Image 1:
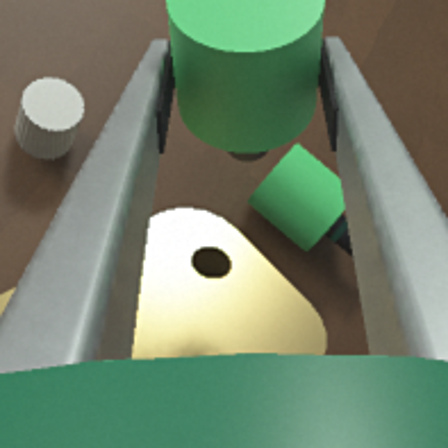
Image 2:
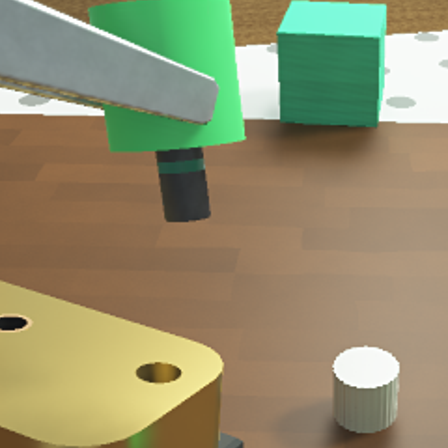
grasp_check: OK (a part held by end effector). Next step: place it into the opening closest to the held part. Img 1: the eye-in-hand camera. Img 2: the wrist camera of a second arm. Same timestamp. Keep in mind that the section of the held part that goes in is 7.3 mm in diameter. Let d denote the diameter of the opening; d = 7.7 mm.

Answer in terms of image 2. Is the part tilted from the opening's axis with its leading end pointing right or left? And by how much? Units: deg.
right, 9.4°

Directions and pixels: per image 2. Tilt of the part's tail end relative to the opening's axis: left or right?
left

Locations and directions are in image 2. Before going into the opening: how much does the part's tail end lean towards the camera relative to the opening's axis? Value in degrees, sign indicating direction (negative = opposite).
-10.4

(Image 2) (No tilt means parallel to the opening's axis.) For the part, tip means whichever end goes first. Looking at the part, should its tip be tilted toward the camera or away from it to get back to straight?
away

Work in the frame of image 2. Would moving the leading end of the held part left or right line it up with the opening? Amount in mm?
left, 4.0 mm
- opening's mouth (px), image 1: [211, 262]
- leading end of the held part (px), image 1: [247, 144]
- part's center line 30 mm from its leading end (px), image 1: [245, 7]
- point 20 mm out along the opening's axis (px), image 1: [232, 193]
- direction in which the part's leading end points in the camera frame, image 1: [0.00, 0.71, 0.70]
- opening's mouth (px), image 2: [158, 372]
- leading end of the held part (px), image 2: [188, 218]
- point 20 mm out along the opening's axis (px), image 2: [161, 263]
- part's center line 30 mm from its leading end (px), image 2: [161, 20]
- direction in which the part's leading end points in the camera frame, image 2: [0.08, 0.96, 0.28]
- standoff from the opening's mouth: 27.8 mm
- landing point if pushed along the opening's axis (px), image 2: [182, 372]
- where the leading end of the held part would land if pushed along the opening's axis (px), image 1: [216, 246]

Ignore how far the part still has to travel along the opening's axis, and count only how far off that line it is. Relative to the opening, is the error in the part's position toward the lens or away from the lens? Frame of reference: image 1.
Away from the lens
